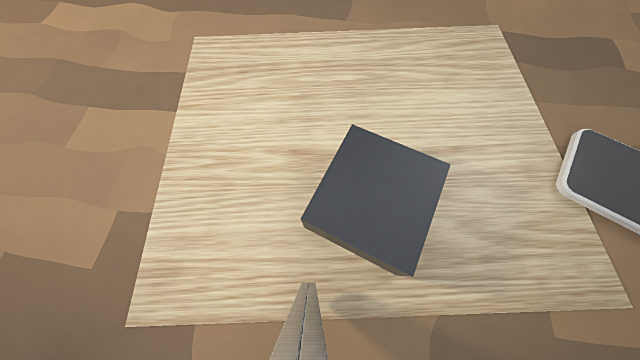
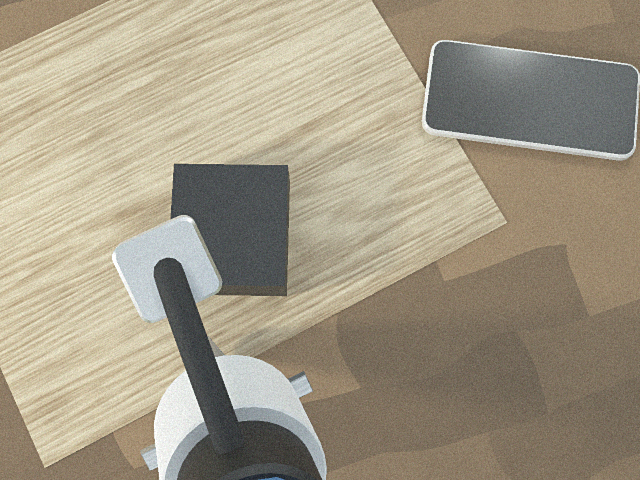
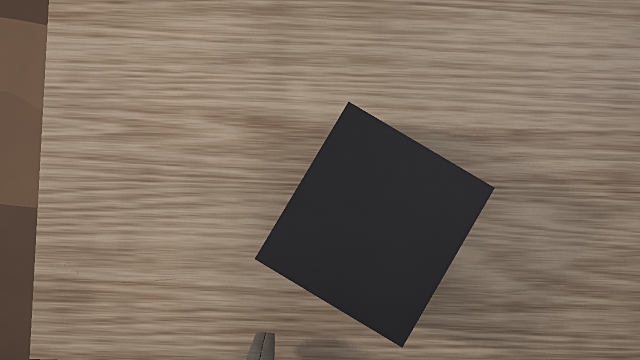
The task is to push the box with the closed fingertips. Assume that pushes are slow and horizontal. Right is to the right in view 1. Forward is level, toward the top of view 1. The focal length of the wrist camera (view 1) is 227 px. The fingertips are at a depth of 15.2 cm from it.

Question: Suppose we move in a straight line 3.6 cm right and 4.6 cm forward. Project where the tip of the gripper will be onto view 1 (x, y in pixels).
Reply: (358, 222)

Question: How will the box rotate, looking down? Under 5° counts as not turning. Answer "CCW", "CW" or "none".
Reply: none
